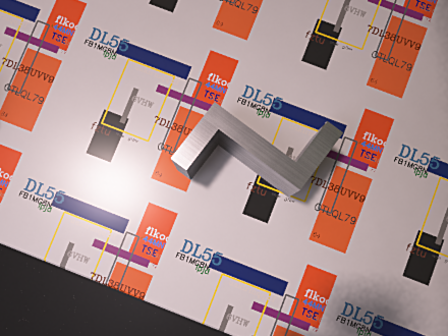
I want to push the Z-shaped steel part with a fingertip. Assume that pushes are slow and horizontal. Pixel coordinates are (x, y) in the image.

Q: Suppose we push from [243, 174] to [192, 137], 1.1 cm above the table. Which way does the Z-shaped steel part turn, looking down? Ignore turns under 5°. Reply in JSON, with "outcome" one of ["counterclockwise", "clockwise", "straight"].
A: {"outcome": "clockwise"}
